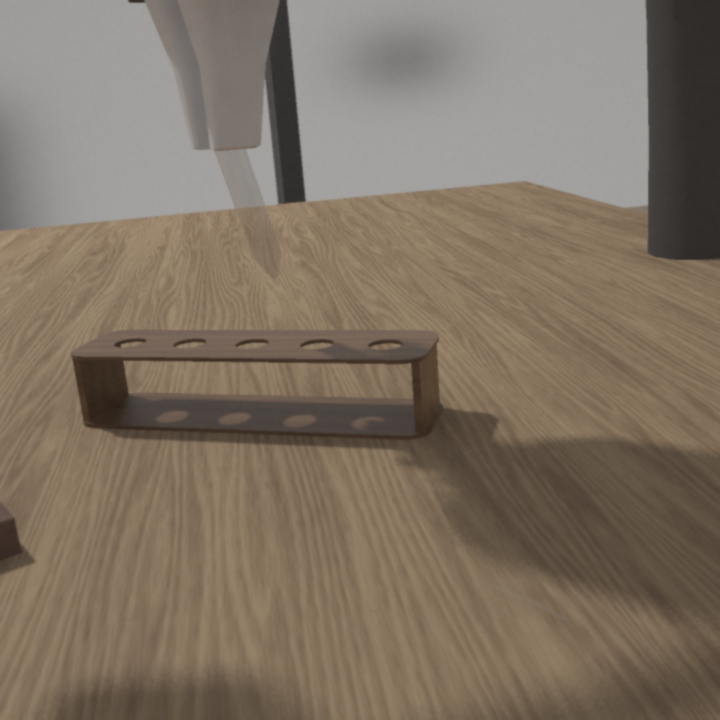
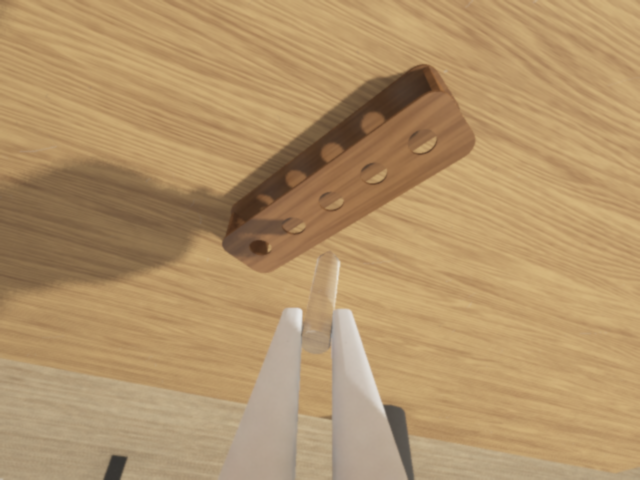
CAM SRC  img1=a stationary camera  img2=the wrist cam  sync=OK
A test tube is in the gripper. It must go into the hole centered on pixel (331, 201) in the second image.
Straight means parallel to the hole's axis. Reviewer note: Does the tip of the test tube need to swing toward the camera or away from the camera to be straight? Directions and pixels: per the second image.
The tip needs to swing 17° toward the camera.
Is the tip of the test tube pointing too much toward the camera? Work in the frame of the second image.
No
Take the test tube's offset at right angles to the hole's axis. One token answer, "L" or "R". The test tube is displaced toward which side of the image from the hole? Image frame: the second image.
L
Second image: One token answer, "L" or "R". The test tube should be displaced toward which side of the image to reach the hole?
R
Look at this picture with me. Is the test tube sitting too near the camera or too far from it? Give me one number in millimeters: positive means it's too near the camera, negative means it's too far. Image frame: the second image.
-13 mm
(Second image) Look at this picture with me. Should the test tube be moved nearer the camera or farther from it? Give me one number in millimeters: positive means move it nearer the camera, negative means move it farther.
+13 mm
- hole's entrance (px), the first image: [252, 343]
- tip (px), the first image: [275, 276]
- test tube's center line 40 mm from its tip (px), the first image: [240, 180]
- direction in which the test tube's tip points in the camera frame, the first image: [0.26, 0.83, 0.50]
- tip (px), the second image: [329, 252]
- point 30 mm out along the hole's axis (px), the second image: [331, 243]
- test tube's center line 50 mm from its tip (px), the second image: [319, 318]
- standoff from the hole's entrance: 24 mm
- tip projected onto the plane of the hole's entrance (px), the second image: [329, 220]
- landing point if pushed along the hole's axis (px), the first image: [281, 336]
